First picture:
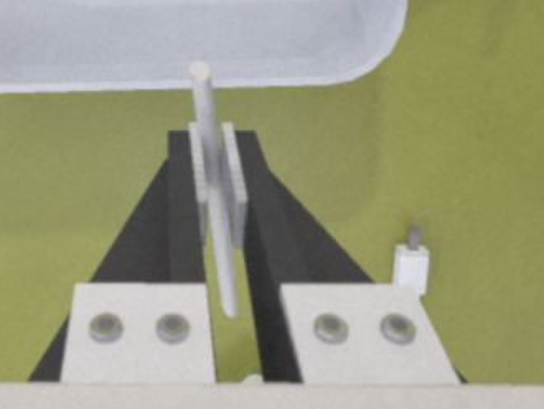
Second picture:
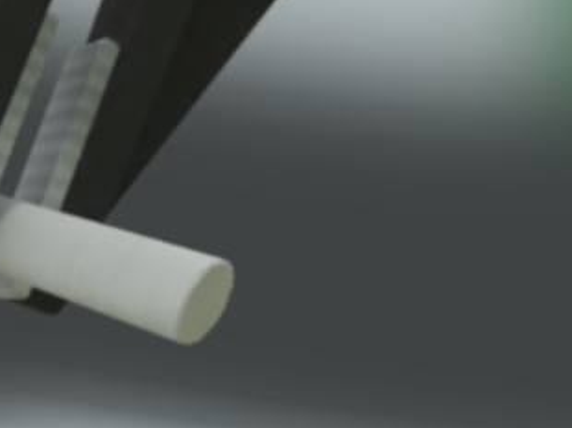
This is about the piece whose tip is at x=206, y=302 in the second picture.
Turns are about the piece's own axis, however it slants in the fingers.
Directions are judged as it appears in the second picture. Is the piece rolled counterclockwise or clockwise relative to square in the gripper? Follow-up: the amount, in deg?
clockwise, 9 deg
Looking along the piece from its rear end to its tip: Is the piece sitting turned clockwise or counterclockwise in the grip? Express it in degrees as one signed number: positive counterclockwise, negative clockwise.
9
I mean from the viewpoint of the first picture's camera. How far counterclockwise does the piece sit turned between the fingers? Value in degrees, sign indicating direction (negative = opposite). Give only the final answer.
9
